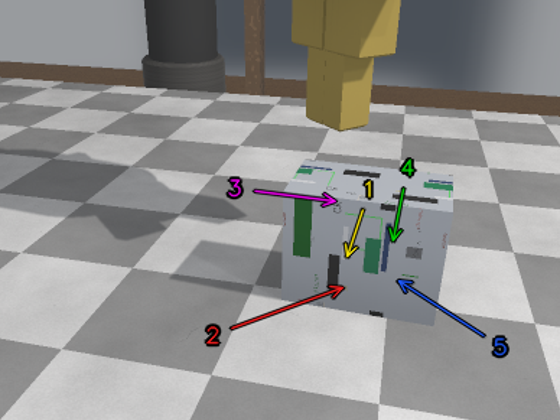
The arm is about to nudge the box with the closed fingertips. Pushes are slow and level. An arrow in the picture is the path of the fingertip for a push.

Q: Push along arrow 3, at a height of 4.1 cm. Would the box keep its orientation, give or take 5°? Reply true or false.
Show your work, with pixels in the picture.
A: The push goes from (254, 191) to (334, 201).
In the picture, it goes mostly right.
The center of mass is at (366, 238). Projected to the push's height, it's at (369, 205).
The push's line passes through the center of mass.
Pushing right, through the center of mass, slides it with almost no turn.
Answer: true
